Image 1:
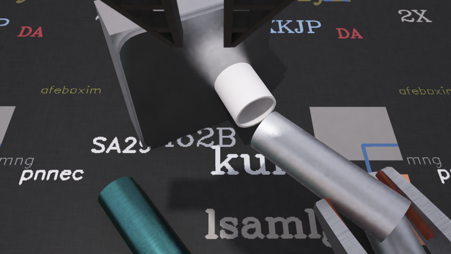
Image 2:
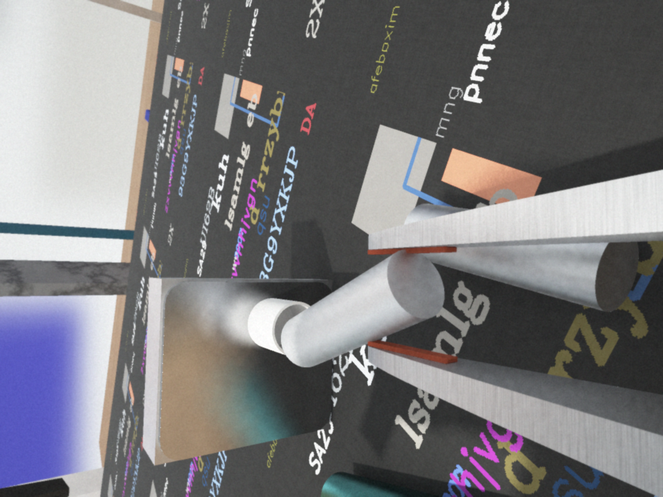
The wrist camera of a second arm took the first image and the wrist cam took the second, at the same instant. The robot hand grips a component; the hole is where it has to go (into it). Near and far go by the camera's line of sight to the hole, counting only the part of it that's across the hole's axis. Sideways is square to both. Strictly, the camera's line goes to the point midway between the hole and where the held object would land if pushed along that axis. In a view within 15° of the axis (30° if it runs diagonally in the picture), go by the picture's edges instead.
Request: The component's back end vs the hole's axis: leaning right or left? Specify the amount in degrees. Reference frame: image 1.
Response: right, 20°
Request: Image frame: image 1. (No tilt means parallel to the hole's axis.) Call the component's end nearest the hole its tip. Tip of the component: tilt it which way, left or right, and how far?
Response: 20° to the right
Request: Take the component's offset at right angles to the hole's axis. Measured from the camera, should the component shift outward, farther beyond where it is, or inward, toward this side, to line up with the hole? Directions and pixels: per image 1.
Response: Outward
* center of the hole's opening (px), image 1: (256, 112)
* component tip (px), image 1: (264, 129)
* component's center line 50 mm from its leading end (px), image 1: (338, 181)
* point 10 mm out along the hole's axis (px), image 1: (264, 124)
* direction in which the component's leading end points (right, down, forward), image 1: [-0.74, -0.55, 0.39]
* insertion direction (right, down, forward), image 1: [-0.44, -0.74, 0.50]
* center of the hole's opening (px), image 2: (296, 328)
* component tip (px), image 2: (304, 340)
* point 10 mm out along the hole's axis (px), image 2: (306, 331)
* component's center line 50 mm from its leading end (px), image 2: (362, 310)
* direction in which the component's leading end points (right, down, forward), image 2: [-0.51, 0.40, 0.76]
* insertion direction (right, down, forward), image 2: [-0.56, 0.03, 0.83]
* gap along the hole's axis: 16 mm
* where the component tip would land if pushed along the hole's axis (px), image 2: (289, 336)
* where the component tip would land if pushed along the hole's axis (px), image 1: (251, 110)
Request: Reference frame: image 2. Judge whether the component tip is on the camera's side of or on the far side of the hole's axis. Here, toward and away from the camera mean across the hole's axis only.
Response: camera's side
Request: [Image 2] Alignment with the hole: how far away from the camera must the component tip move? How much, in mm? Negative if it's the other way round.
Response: 3
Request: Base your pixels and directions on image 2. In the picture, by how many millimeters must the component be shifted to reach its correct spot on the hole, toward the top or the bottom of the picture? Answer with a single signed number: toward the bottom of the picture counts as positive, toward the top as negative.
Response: -5 mm
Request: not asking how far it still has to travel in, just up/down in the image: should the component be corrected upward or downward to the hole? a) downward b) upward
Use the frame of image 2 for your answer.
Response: b
